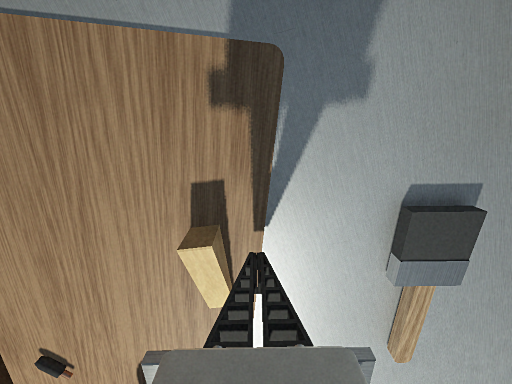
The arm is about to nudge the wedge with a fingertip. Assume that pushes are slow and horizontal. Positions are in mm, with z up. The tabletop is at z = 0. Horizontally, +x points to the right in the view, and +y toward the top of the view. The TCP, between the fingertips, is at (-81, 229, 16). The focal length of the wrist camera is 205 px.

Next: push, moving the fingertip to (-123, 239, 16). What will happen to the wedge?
It slides, and turns counterclockwise by about 25° (seen from above).

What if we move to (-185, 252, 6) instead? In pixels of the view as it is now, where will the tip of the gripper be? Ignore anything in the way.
(129, 226)

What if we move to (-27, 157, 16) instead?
(315, 322)
